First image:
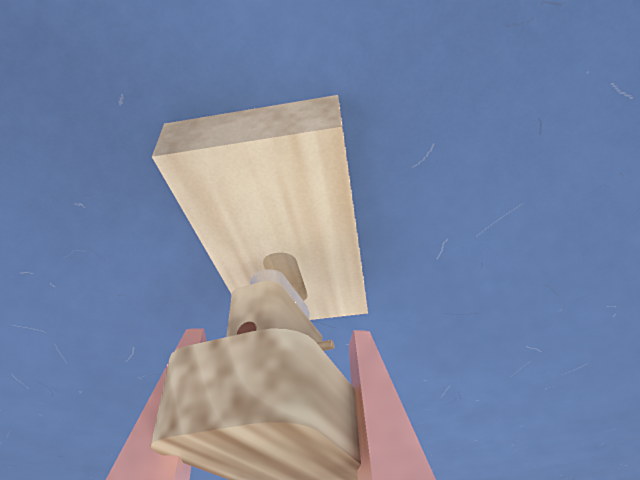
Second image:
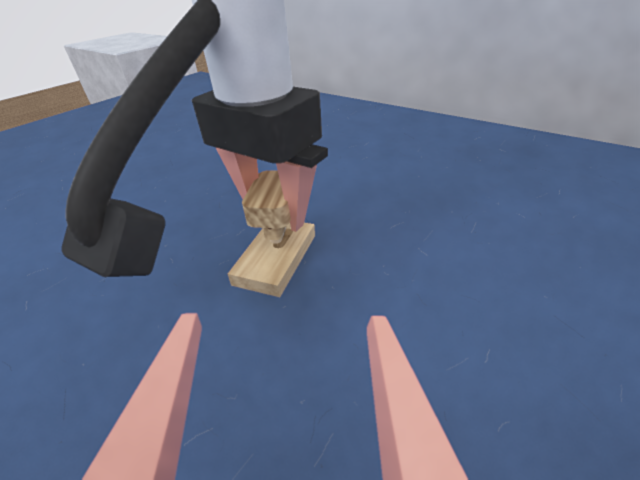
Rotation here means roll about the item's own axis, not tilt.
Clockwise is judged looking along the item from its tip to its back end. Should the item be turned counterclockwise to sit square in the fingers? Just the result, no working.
yes
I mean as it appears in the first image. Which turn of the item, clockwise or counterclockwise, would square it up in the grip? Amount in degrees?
clockwise, 25°
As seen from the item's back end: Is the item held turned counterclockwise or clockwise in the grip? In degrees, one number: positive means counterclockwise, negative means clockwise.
+25
